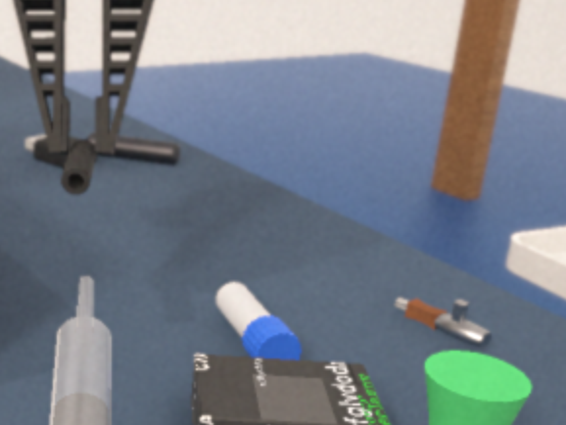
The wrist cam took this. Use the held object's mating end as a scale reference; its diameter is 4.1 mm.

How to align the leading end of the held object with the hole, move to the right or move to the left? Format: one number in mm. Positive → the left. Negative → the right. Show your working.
Tip at (86, 281), hole at (75, 181)
Gap along the axis ≈ 64.3 mm
Pushed straight in, it lands at (99, 203)
Its miss has a component of 28.6 px to the right
Scale that way ≈ 3.07 px/mm
Offset = 28.6 / 3.07 = 9.3 mm
Answer: 9.3

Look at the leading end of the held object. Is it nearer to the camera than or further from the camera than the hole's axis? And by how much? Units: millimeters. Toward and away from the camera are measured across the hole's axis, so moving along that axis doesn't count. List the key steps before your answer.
Tip at (86, 281), hole at (75, 181)
Gap along the axis ≈ 64.3 mm
Pushed straight in, it lands at (99, 203)
Its miss has a component of 16.1 px further from the camera
Scale that way ≈ 2.92 px/mm
Offset = 16.1 / 2.92 = 5.5 mm
Answer: 5.5 mm further

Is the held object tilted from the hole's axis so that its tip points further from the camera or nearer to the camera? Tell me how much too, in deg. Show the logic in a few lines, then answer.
If it were straight, the held object would be seen about 24° from end-on
It's seen about 33° from end-on
Its tail end leans 33 - 24 = 9° further from the camera, so its tip points nearer to the camera
Answer: 9° nearer

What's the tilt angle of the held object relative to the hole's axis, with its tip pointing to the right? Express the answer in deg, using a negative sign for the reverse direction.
-5
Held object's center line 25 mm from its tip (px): (84, 340)
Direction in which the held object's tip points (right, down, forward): [0.02, -0.50, 0.87]
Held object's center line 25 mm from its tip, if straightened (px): (78, 324)
